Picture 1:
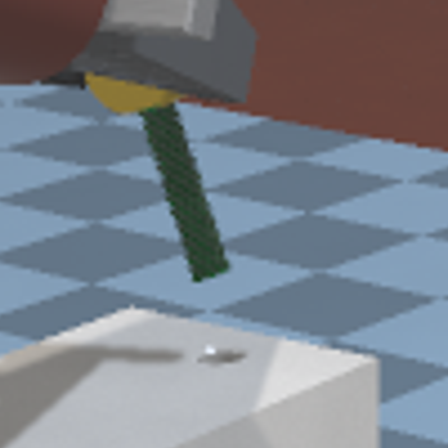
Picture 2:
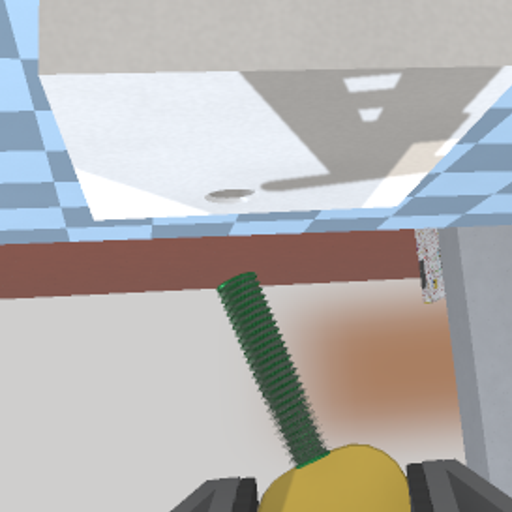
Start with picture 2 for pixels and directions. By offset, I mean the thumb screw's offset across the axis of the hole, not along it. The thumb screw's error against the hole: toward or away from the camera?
Toward
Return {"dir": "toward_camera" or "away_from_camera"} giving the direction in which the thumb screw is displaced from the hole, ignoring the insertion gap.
{"dir": "toward_camera"}
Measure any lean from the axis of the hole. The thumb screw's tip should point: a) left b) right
b
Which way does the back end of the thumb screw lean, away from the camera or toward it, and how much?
Toward the camera, 3.0 degrees.
